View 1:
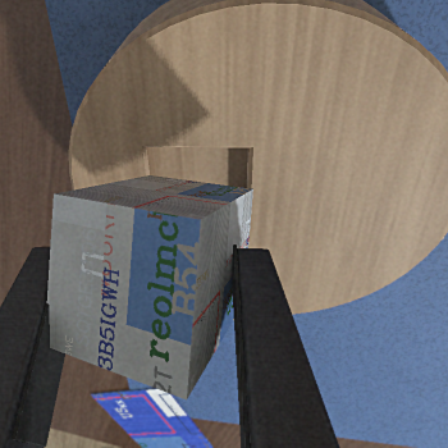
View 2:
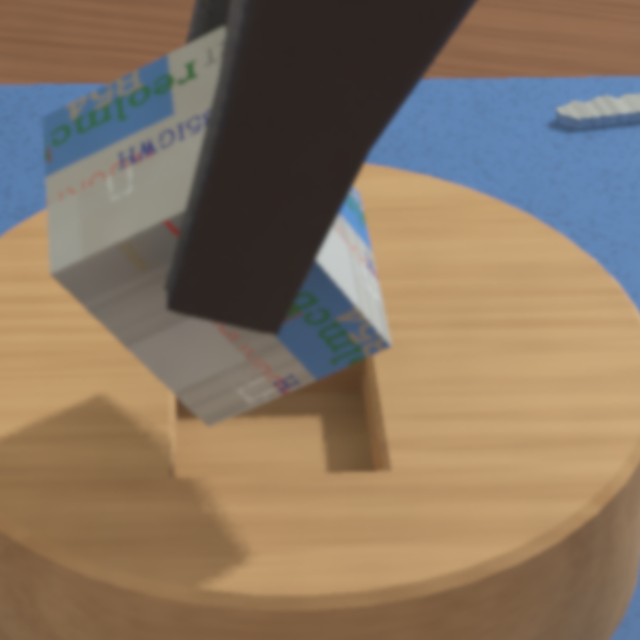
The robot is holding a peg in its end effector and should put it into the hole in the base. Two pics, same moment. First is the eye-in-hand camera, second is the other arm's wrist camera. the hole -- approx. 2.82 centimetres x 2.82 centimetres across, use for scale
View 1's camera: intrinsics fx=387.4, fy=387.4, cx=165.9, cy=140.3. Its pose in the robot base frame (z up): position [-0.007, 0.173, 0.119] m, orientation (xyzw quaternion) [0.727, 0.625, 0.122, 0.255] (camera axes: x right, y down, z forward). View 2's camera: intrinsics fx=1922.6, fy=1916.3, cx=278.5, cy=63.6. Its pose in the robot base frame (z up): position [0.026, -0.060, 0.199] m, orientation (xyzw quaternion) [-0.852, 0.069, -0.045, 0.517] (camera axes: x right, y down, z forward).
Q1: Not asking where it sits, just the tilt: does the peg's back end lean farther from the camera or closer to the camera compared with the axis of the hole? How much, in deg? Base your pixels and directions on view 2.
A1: 19 deg closer
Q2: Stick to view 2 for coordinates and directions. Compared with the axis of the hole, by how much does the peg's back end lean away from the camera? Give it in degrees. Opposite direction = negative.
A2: -19
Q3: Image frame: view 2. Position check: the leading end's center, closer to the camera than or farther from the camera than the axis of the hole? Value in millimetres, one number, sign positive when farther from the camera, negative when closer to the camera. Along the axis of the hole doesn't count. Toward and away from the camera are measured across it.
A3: 0
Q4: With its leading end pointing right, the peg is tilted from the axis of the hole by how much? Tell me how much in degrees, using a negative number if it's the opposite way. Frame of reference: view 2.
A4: 29
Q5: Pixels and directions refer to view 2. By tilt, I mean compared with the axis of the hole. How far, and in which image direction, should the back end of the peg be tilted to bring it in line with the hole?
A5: 29° to the right
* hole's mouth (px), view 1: (198, 190)
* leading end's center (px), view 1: (194, 235)
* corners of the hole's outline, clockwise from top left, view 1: (145, 148), (249, 150), (246, 228), (155, 223)
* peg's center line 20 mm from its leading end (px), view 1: (161, 257)
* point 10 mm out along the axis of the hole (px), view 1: (195, 213)
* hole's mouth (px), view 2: (274, 405)
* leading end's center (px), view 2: (286, 307)
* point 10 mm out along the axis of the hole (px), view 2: (275, 347)
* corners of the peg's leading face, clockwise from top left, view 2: (190, 272), (360, 193), (391, 346), (208, 427)
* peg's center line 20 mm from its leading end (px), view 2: (213, 227)
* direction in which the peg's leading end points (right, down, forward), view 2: [0.48, 0.61, 0.63]
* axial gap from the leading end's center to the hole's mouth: 17 mm
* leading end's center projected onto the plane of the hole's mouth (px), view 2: (285, 404)
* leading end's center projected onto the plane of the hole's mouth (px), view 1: (199, 194)
